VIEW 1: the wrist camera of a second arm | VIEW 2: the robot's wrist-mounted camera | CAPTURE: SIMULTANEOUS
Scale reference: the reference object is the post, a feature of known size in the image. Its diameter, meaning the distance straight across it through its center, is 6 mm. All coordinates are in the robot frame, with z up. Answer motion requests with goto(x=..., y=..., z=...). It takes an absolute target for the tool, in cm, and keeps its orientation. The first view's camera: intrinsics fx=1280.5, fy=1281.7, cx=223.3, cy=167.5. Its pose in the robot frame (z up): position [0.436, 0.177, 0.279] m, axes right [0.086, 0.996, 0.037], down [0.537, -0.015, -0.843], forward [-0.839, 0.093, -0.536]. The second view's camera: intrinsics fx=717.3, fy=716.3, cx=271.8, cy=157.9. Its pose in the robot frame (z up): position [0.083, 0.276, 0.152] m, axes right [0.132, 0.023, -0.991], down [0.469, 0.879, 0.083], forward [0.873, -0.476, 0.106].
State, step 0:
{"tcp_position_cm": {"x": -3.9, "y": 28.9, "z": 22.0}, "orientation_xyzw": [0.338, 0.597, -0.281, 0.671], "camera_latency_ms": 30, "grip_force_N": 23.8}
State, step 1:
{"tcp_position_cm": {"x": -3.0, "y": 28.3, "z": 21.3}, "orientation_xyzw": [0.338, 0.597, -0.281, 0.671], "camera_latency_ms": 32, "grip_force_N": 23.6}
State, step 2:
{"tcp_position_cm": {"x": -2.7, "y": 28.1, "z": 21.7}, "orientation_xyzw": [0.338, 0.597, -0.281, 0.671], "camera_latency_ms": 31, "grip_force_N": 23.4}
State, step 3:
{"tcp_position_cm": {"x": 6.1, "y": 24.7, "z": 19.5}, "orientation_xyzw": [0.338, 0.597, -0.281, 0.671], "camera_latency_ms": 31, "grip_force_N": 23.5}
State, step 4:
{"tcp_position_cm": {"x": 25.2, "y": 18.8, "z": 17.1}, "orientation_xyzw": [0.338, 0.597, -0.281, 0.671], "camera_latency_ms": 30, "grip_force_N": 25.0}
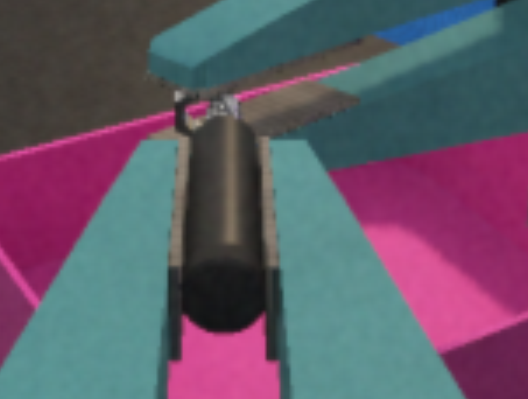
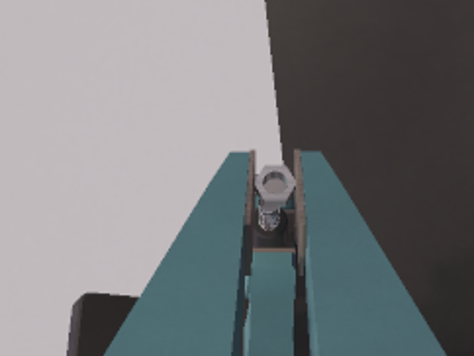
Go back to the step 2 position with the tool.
goto(x=-2.7, y=28.1, z=21.7)

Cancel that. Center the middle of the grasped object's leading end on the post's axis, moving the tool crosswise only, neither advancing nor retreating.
goto(x=25.2, y=19.1, z=17.3)
